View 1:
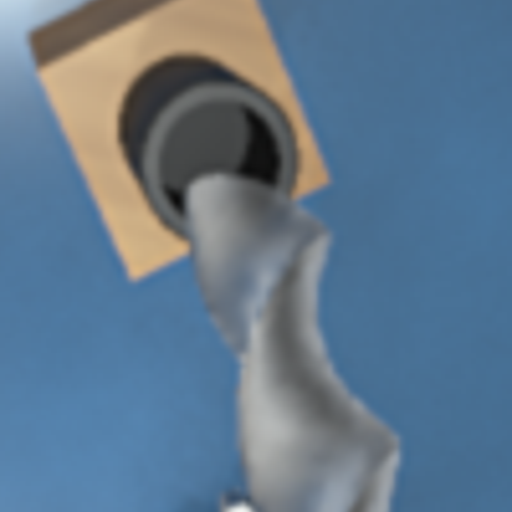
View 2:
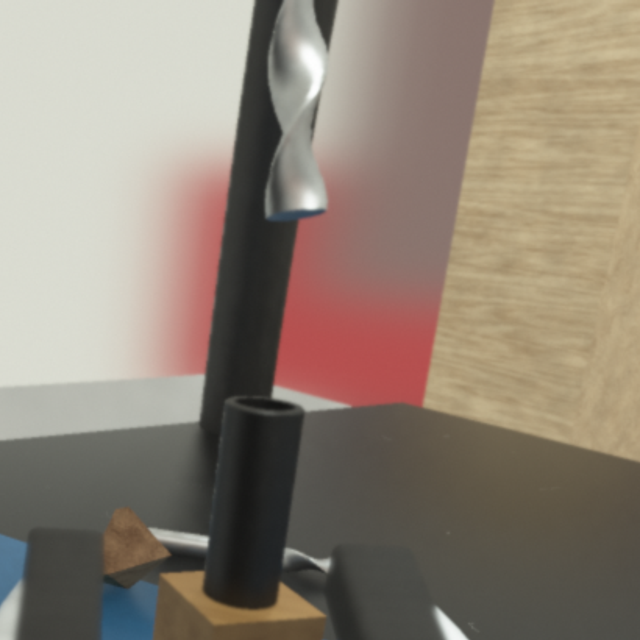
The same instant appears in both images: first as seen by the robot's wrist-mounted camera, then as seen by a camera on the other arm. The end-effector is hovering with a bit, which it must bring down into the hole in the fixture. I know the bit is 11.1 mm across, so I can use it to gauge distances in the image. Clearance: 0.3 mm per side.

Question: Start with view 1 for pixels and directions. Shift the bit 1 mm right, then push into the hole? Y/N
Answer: No. Swing the bit's tail end 4° left and 23° toward the top of the picture, pivoting on its leading end. Then make that move, and push it straight in.
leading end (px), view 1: (249, 210)
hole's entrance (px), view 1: (219, 165)
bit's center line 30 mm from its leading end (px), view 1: (312, 428)
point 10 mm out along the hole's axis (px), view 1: (230, 176)
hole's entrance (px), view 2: (264, 404)
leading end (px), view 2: (295, 214)
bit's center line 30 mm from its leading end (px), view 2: (298, 65)
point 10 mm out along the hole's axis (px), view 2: (271, 353)
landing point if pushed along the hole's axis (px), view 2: (270, 404)
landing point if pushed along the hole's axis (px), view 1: (209, 163)
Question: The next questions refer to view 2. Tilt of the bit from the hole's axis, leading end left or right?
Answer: right
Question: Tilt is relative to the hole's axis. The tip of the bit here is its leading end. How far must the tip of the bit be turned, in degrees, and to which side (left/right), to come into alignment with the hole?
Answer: 6 degrees, left
